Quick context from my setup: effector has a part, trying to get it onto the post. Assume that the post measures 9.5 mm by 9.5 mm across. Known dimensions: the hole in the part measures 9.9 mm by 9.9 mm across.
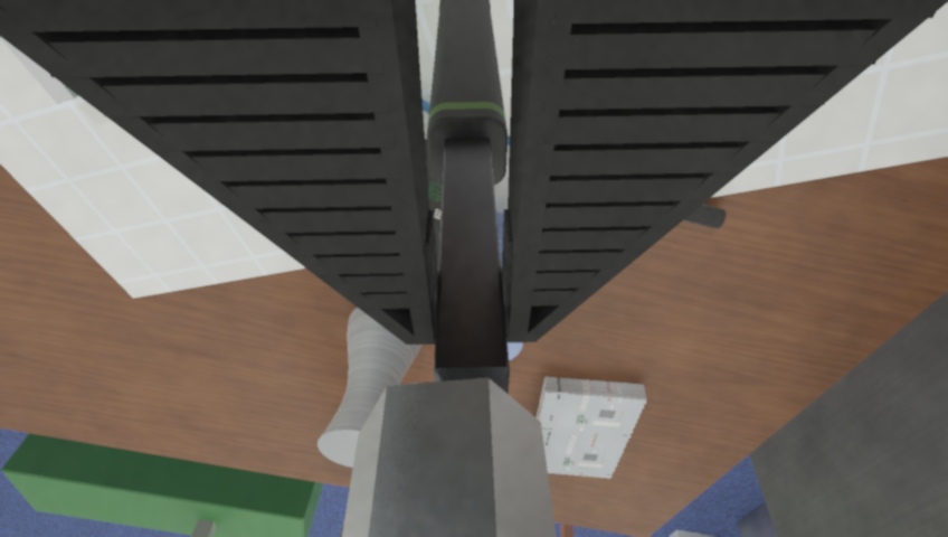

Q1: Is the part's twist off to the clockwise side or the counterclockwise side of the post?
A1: counterclockwise
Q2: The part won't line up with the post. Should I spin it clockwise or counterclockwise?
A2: Spin it 5° clockwise.
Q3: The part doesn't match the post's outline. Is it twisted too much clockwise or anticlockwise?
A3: anticlockwise
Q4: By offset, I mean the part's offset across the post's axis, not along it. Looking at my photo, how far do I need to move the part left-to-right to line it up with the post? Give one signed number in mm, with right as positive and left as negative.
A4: +2.9 mm
